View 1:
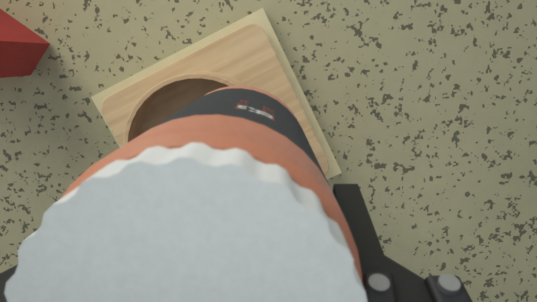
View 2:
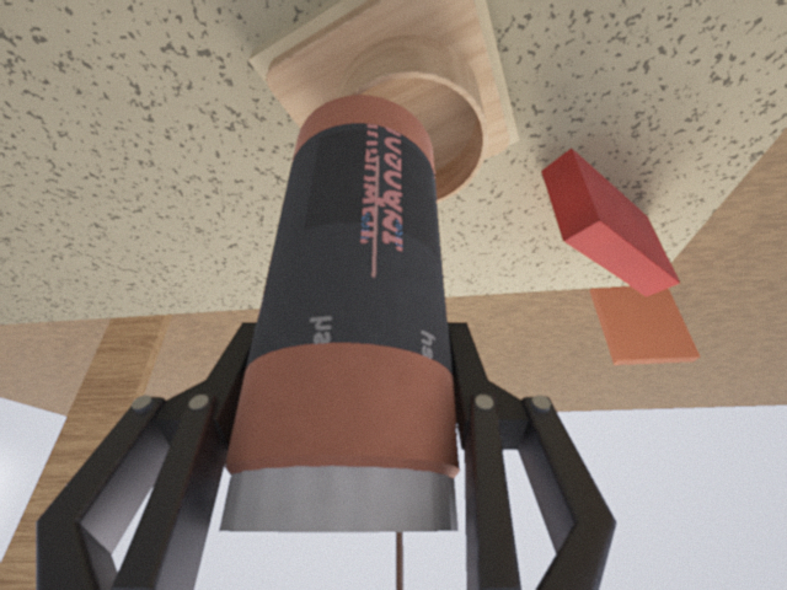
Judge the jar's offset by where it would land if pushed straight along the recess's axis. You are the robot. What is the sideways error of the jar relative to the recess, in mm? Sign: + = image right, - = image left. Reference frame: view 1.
+21 mm
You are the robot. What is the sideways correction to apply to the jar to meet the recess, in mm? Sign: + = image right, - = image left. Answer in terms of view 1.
-21 mm
